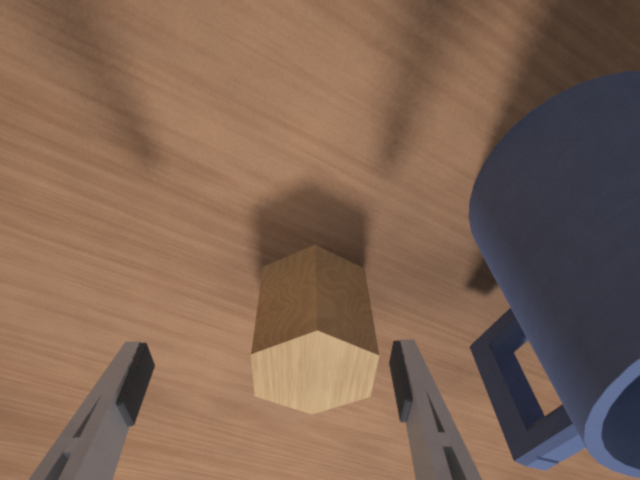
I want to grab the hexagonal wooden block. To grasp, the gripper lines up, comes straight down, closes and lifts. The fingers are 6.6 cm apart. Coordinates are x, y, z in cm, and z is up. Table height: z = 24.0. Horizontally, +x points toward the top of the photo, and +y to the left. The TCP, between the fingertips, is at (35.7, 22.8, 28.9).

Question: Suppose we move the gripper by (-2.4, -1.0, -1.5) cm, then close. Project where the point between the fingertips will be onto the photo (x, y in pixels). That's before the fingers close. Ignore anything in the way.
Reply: (310, 360)

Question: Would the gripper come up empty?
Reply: No.
